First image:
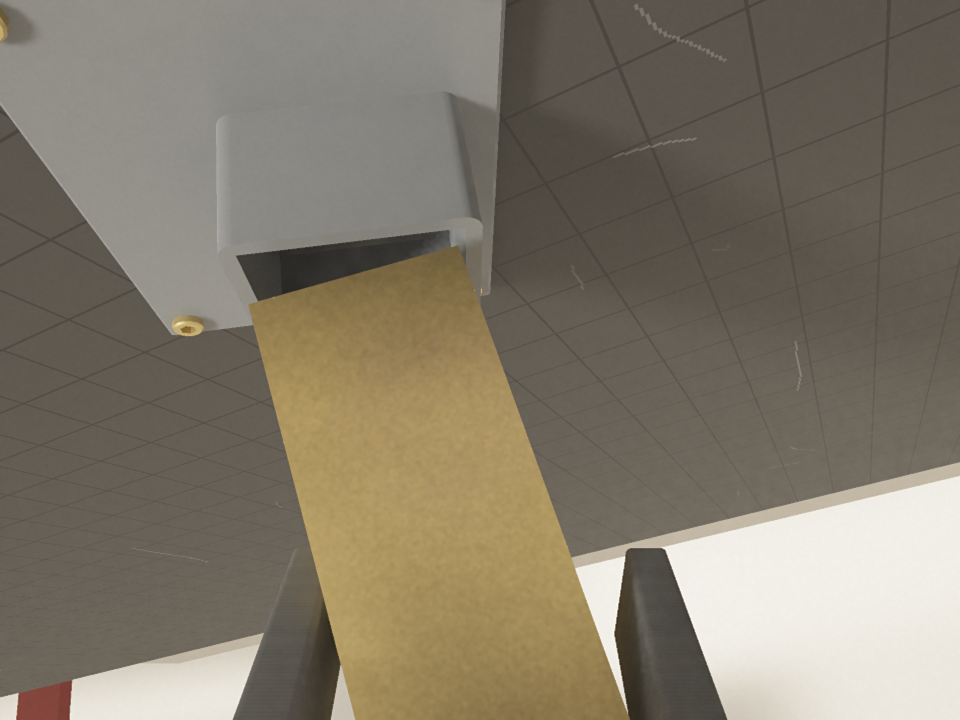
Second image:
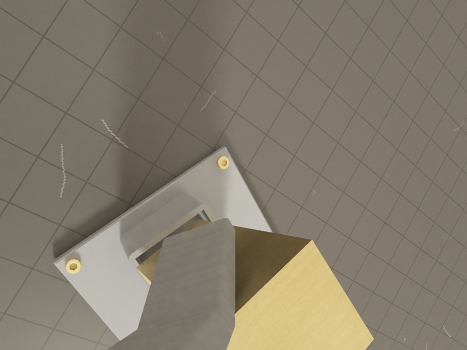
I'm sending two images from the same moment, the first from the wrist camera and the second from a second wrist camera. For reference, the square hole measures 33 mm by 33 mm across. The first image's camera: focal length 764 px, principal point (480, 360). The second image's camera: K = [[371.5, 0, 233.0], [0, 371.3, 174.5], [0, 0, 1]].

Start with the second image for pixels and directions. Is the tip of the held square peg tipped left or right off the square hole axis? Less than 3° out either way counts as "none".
none

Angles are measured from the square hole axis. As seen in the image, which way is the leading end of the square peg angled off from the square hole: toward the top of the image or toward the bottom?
bottom

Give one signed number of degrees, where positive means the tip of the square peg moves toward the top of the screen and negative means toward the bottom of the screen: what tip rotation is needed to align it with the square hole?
12

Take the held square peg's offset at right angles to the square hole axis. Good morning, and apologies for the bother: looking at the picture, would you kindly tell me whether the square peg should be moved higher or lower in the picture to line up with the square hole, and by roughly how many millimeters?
Higher, by 1 mm

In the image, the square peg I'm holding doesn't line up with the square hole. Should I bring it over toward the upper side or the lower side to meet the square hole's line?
upper

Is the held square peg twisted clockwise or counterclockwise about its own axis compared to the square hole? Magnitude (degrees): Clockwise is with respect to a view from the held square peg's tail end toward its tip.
0°
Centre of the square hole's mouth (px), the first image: (365, 299)
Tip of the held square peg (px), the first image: (366, 315)
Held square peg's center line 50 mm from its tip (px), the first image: (465, 635)
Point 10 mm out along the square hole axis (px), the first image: (371, 354)
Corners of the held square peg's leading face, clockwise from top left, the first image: (248, 304), (458, 245), (456, 324), (291, 373)
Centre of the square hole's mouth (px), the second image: (190, 263)
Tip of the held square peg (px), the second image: (189, 271)
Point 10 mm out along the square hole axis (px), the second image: (198, 273)
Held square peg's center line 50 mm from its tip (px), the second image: (244, 305)
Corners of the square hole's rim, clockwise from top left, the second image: (134, 258), (203, 209), (239, 267), (178, 316)
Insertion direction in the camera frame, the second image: [-0.41, -0.16, 0.90]
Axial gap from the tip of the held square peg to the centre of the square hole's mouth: 4 mm
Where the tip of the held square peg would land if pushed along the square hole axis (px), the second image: (185, 267)
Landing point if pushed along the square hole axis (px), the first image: (363, 291)

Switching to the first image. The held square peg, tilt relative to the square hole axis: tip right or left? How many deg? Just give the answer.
Left, 10°

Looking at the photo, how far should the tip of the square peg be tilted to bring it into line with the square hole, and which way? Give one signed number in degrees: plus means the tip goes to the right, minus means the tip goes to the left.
10°
